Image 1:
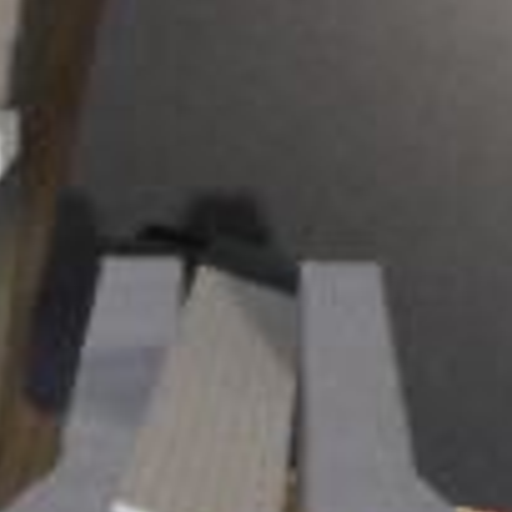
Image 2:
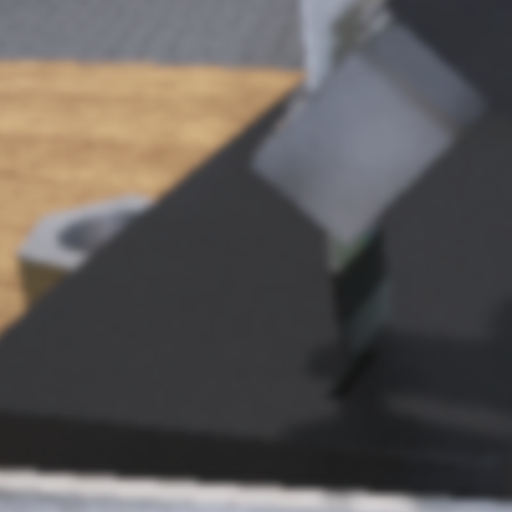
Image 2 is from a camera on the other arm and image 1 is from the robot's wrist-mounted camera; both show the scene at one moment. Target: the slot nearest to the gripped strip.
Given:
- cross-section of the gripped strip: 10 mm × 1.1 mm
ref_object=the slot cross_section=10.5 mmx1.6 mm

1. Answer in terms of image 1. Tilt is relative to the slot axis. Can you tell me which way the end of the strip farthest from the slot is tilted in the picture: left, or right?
Left
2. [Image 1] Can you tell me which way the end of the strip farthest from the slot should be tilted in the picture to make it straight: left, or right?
Right
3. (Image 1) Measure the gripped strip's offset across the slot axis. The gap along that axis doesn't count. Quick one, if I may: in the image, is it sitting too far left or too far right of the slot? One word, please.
right
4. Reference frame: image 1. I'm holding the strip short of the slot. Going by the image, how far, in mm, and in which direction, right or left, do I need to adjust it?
6.5 mm, left
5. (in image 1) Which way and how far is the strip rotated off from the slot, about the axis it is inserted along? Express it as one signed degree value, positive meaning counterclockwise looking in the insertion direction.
-5°
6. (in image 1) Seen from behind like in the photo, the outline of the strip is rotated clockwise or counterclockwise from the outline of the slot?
clockwise
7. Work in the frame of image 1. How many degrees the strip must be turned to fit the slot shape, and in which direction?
5° counterclockwise
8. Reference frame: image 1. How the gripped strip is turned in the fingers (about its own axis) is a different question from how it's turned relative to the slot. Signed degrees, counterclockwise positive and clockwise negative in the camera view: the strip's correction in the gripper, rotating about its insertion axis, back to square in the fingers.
16°
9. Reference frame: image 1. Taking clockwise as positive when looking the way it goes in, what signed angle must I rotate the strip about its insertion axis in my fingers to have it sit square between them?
-16°
